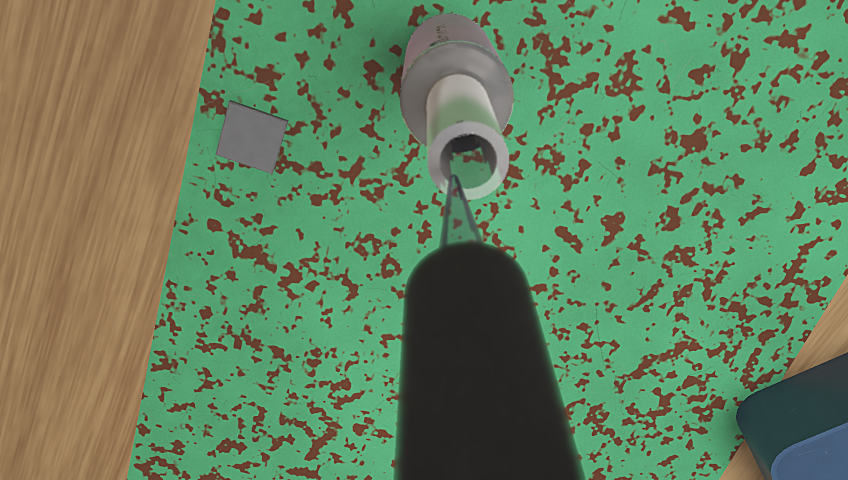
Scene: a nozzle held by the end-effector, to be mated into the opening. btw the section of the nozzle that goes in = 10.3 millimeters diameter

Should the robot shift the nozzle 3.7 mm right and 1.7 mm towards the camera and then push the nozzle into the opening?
Yes. It's already straight, so go ahead.
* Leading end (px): (453, 178)
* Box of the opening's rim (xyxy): [439, 133, 496, 188]
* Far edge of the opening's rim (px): (472, 188)
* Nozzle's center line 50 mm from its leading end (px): (465, 285)
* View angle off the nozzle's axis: 19.1 deg
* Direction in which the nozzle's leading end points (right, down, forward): [0.00, -0.41, 0.91]
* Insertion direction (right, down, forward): [0.00, -0.40, 0.91]
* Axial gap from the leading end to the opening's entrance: 4.9 mm
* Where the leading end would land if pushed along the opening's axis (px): (452, 171)
